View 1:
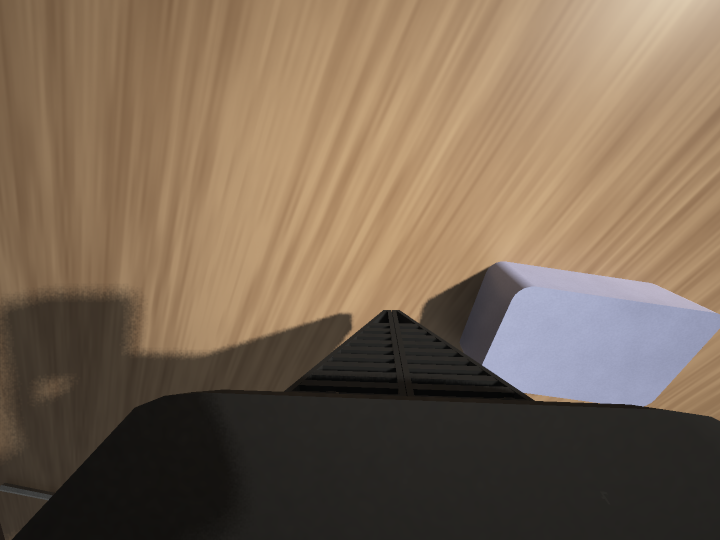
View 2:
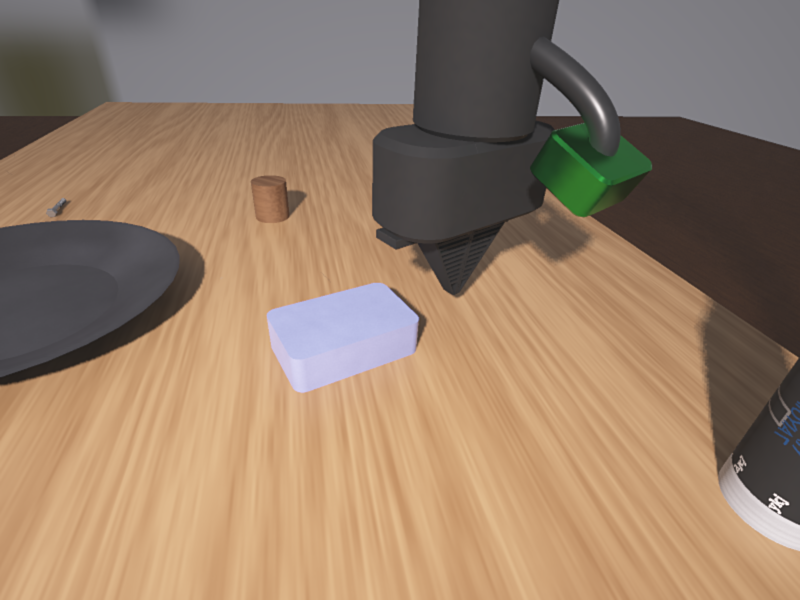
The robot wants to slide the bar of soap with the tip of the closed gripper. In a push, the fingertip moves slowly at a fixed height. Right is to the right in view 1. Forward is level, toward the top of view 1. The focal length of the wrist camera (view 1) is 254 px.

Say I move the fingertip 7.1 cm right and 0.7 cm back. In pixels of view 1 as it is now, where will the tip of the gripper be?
[550, 336]

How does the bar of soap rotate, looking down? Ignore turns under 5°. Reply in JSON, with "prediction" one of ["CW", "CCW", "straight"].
{"prediction": "straight"}
